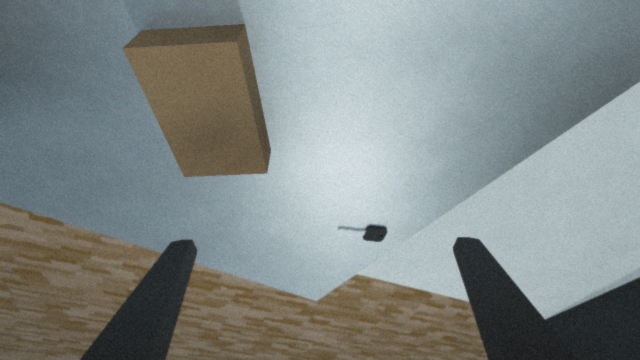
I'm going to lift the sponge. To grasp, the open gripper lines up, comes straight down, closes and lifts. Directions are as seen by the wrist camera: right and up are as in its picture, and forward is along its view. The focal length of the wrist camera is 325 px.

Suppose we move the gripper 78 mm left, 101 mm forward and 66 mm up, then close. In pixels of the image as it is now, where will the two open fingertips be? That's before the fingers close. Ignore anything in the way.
(136, 115) and (275, 114)

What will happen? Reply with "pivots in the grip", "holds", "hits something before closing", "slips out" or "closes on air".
holds

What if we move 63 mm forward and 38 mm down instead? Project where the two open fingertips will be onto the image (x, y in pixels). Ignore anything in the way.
(238, 289) and (407, 288)

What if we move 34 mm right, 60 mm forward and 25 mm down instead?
(300, 267) and (472, 266)

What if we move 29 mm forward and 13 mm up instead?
(219, 202) and (428, 199)

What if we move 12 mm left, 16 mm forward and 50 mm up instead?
(180, 114) and (407, 111)

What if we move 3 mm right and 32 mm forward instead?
(228, 230) and (431, 228)

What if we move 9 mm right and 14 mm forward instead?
(229, 237) and (461, 235)

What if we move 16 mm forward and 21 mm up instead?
(210, 184) and (439, 182)

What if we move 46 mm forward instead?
(231, 226) and (417, 225)
